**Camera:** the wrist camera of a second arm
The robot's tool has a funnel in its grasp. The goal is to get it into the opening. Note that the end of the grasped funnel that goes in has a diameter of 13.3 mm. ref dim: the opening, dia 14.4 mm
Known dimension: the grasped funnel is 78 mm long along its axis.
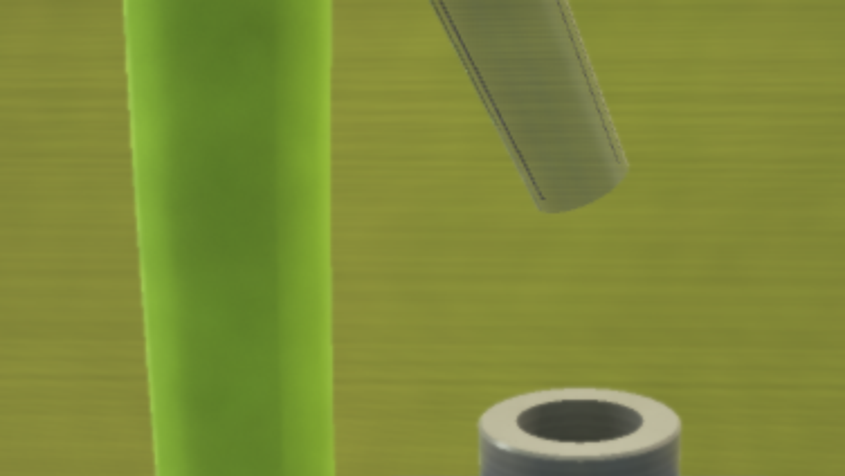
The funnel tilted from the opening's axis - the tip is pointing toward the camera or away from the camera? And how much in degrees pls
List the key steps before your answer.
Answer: If it were straight, the funnel would be seen about 79° from end-on
It's seen about 67° from end-on
Its tail end leans 79 - 67 = 12° toward the camera, so its tip points away from the camera
Final answer: away, 12°

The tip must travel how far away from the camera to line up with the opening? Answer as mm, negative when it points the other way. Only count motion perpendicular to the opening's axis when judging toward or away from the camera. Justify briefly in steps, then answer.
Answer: Tip at [581, 184], opening at [579, 420]
Gap along the axis ≈ 26.4 mm
Pushed straight in, it lands at [581, 419]
Its miss has a component of 0.8 px away from the camera
Scale that way ≈ 3.03 px/mm
Offset = 0.8 / 3.03 = 0.3 mm
Final answer: -0.3
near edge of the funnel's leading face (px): [586, 205]
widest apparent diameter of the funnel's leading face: 101 px
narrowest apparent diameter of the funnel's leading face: 40 px
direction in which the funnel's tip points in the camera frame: [0.38, 0.73, 0.57]
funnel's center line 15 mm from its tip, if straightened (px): [581, 36]
